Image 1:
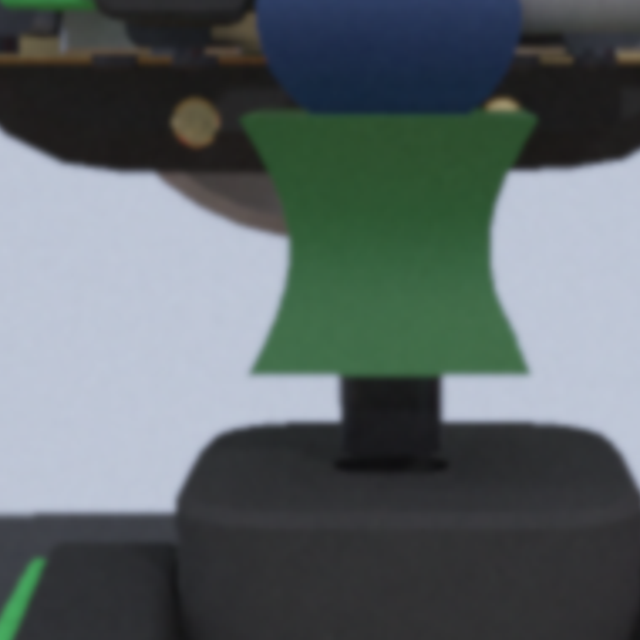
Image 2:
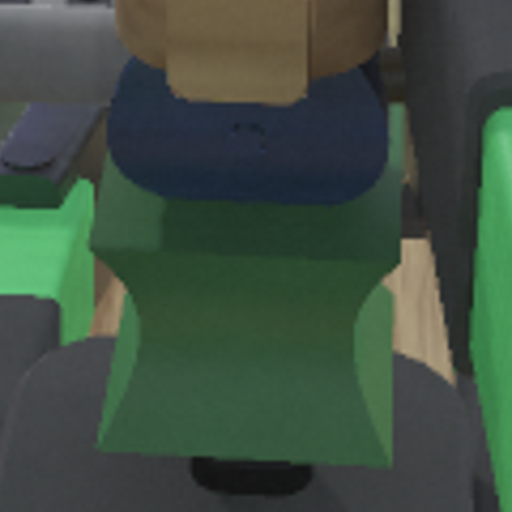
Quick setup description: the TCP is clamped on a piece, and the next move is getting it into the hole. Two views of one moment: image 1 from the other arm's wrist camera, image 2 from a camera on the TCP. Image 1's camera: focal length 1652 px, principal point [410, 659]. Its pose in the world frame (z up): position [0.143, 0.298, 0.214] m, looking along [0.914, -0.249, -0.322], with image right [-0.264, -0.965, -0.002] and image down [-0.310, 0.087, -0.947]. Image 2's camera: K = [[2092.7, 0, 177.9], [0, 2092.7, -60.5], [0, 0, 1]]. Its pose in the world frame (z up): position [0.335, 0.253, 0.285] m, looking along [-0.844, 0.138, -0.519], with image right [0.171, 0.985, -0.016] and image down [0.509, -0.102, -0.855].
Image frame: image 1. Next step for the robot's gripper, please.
It's lined up and straight, so push it straight in.
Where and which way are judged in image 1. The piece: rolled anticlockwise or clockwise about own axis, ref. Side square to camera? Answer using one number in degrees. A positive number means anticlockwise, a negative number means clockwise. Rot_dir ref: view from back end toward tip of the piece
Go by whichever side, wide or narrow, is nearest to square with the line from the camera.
-1
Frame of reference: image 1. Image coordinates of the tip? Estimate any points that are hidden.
[391, 448]
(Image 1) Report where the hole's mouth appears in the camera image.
[390, 464]
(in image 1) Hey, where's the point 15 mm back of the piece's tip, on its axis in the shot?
[390, 207]
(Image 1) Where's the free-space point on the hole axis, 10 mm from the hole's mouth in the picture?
[390, 308]
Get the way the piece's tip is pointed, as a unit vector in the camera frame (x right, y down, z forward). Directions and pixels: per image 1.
[0.00, 0.94, 0.35]
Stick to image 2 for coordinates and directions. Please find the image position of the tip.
[251, 446]
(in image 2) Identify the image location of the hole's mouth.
[251, 466]
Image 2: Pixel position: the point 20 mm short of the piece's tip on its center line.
[252, 178]
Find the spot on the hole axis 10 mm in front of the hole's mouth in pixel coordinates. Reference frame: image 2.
[252, 338]
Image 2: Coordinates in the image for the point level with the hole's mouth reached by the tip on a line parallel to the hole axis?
[251, 461]
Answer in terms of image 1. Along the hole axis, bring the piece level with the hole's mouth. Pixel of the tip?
[391, 466]
